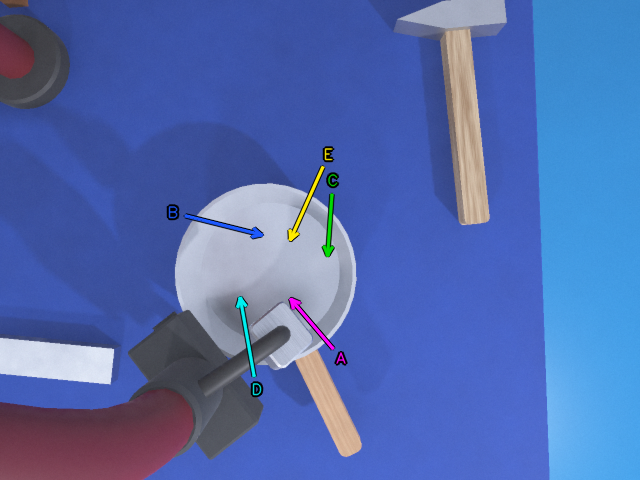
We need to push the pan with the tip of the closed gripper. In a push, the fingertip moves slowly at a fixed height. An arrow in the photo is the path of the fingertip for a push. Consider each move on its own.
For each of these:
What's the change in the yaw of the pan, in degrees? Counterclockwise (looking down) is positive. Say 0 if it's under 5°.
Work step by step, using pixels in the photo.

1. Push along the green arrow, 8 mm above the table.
Center of mass: (272, 277)
Path: (331, 194) to (327, 255)
Looking along the push, its line passes 53 mm left of the center of mass.
Pushing on the left turns it clockwise.
Answer: -19

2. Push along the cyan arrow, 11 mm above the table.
Center of mass: (272, 277)
Path: (254, 375) to (240, 298)
Looking along the push, its line passes 35 mm left of the center of mass.
Pushing on the left turns it clockwise.
Answer: -26

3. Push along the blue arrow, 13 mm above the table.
Center of mass: (272, 277)
Path: (185, 215) to (261, 234)
Looking along the push, its line passes 39 mm left of the center of mass.
Pushing on the left turns it clockwise.
Answer: -22
